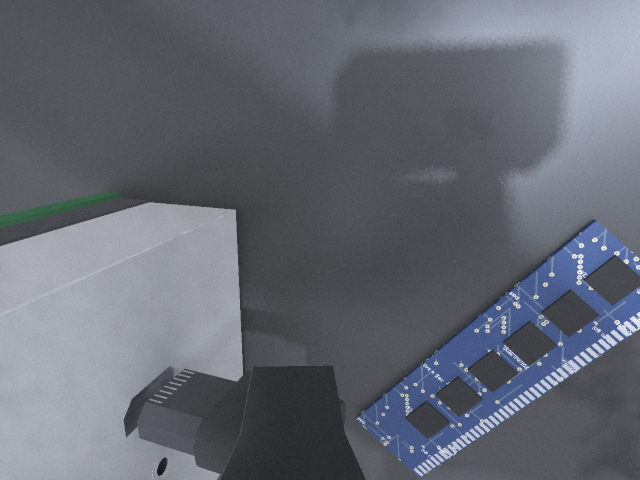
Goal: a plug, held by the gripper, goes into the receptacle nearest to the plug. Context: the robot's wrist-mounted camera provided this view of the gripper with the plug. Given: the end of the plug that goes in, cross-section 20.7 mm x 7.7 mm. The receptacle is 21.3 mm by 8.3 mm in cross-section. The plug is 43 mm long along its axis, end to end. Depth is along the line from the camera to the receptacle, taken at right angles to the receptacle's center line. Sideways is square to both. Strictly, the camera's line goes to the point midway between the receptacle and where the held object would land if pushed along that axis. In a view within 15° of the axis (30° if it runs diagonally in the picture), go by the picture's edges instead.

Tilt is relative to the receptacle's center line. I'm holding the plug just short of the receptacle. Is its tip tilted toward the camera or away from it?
Away from the camera.

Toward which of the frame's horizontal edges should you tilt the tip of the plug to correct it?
Toward the bottom edge
